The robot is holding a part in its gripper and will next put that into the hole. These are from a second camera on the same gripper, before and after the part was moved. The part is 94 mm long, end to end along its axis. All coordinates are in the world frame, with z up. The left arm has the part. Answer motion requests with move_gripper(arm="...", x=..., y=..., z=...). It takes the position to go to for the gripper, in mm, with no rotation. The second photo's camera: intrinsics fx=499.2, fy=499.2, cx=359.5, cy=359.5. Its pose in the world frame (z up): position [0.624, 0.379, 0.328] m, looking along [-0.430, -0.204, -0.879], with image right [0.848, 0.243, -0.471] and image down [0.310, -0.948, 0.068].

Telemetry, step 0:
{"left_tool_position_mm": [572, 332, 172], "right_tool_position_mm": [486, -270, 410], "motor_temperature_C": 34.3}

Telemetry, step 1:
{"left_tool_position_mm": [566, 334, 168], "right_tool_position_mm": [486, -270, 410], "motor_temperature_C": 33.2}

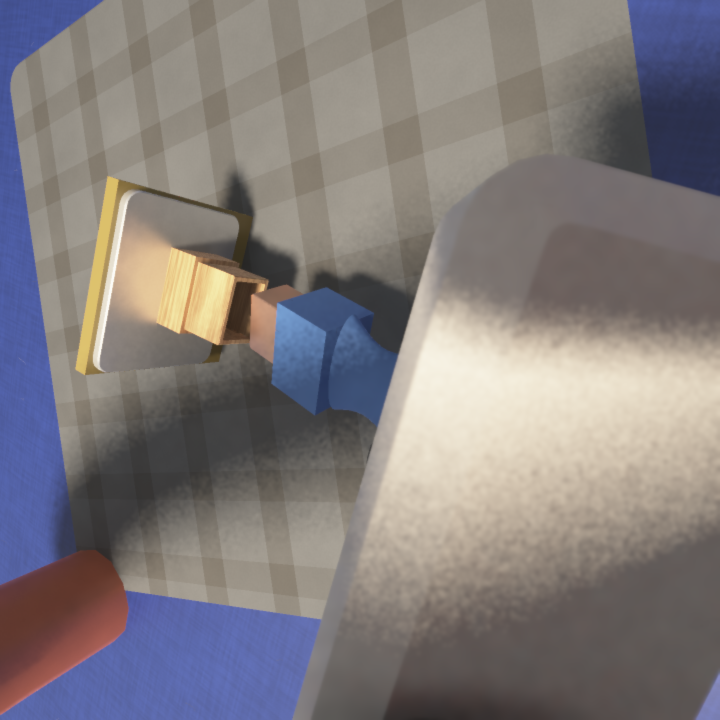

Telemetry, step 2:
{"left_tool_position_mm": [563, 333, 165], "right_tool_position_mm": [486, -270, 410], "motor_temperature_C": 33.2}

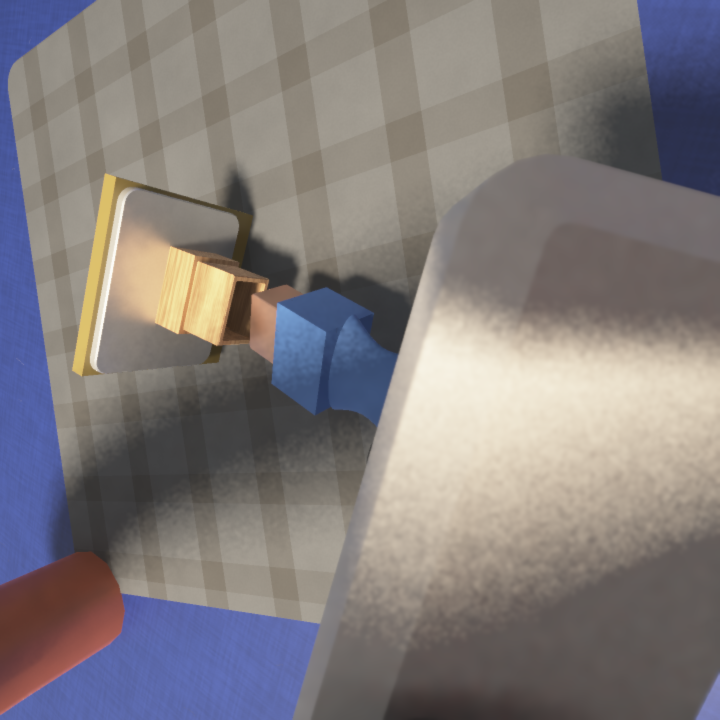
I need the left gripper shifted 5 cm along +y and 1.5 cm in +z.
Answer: move_gripper(arm="left", x=563, y=383, z=180)
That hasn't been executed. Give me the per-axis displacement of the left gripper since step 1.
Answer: [-3, -1, -3]
